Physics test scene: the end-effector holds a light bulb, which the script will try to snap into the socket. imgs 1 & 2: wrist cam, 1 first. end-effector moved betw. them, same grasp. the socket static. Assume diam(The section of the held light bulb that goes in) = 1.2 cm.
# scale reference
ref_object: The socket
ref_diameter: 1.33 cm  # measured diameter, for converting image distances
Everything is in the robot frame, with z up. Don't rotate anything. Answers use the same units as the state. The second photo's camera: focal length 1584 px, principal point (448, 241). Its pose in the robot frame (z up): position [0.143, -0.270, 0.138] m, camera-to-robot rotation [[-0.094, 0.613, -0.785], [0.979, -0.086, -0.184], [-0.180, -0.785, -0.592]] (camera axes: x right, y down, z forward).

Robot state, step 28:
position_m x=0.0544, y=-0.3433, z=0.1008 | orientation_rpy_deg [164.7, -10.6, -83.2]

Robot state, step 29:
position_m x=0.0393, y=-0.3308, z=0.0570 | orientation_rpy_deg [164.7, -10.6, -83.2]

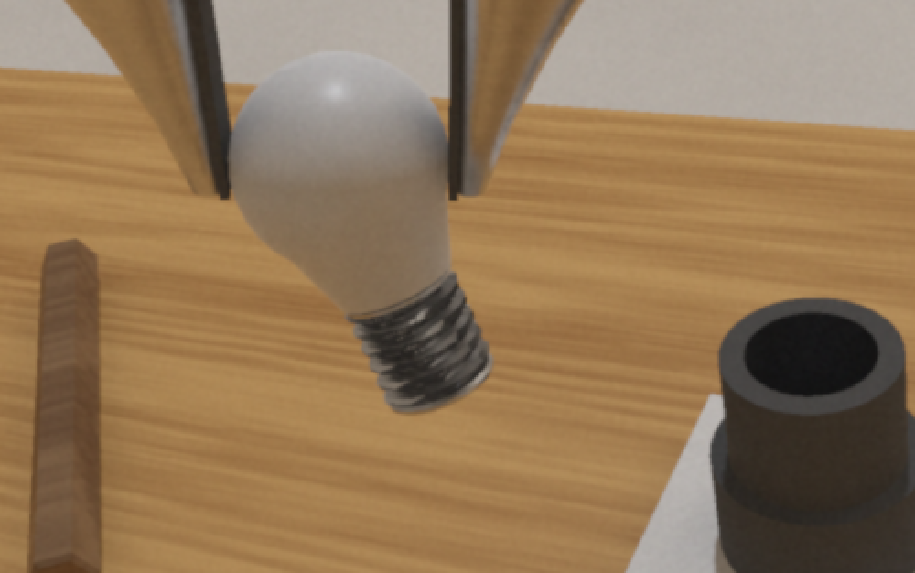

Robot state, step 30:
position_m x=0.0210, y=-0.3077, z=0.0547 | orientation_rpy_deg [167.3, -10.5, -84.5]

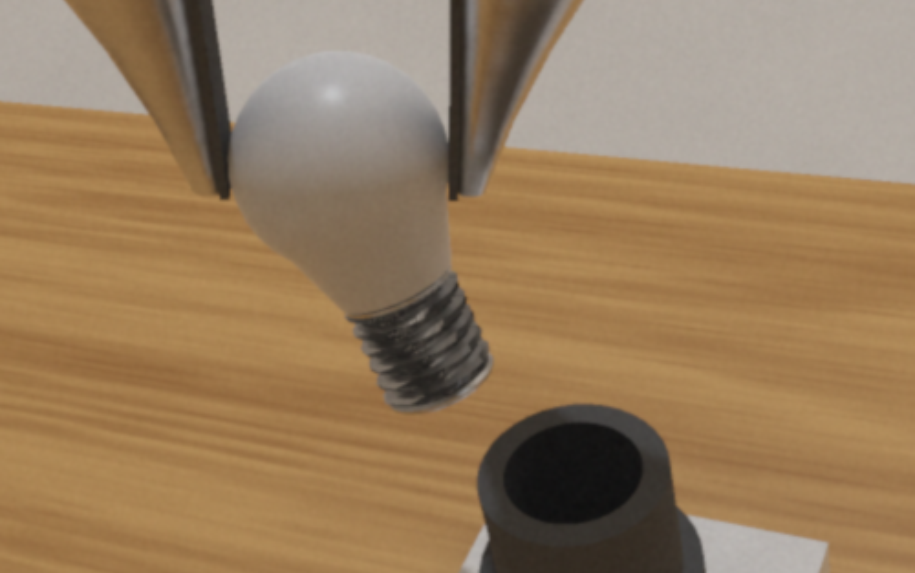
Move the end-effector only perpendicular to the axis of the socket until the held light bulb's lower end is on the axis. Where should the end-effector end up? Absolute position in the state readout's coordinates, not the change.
x=0.0320, y=-0.2945, z=0.0547
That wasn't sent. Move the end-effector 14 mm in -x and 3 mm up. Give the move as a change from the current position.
x=-0.0140, y=0.0000, z=0.0030
